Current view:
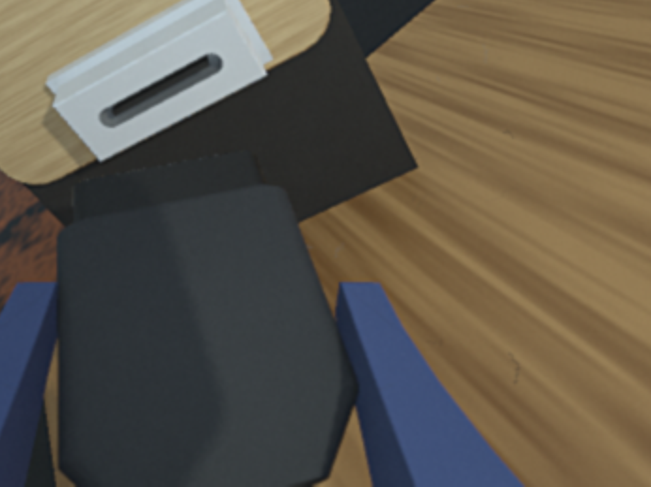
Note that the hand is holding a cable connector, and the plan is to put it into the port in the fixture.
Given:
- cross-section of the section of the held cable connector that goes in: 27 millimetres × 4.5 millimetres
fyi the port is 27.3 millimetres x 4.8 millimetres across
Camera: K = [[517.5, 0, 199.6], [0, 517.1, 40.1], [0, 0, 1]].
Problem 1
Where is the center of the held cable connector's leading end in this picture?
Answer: [166, 172]
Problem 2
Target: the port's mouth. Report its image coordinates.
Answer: [159, 91]
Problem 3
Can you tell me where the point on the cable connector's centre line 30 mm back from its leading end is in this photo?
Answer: [213, 415]
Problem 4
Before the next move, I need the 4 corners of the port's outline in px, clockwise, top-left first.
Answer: [94, 113], [214, 49], [226, 68], [108, 130]
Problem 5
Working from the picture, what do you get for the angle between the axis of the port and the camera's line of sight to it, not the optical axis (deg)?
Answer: 31°
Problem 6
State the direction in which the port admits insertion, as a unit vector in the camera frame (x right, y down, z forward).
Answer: [-0.07, -0.44, 0.90]
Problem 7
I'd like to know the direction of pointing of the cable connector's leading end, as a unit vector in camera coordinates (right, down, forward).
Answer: [-0.21, -0.64, 0.74]
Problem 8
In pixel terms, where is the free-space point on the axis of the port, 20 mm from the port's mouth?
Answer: [159, 157]
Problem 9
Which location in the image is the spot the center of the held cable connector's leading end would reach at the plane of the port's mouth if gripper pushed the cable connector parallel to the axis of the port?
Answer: [165, 81]
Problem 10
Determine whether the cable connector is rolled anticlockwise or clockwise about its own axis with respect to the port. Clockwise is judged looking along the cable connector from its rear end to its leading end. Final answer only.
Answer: Clockwise
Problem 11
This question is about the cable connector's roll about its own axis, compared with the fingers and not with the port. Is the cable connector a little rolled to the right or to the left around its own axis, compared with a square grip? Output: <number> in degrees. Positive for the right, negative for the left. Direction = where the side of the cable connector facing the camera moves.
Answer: -1
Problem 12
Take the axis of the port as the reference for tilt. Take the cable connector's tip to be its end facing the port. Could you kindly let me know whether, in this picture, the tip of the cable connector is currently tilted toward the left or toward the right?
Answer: The tip is tilted toward the left.
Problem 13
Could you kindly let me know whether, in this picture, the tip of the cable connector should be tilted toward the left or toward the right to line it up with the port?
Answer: The tip should be tilted toward the right.
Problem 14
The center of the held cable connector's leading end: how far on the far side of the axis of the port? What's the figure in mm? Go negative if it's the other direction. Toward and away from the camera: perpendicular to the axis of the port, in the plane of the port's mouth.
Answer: -2
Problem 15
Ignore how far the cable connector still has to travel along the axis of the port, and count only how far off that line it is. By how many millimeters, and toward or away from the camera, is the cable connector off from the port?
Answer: 2 mm toward the camera.
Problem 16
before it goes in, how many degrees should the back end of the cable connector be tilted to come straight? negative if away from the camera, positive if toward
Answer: +15°
